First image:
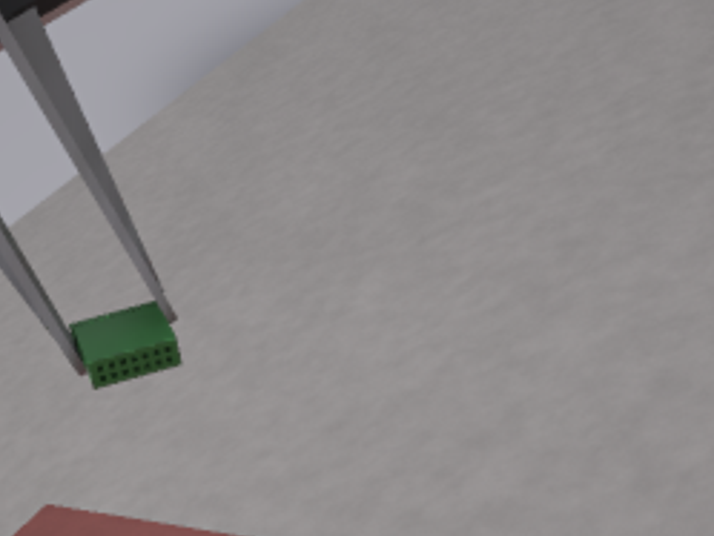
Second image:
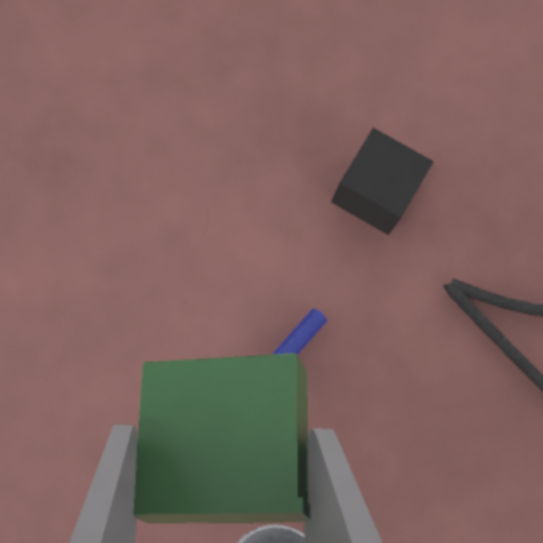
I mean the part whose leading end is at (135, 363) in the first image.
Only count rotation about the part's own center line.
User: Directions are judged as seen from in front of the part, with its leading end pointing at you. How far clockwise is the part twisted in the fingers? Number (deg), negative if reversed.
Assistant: 17

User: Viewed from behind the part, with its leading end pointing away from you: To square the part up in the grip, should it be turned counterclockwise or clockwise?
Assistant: Clockwise

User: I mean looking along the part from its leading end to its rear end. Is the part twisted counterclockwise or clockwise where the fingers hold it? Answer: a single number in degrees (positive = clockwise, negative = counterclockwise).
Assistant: 17
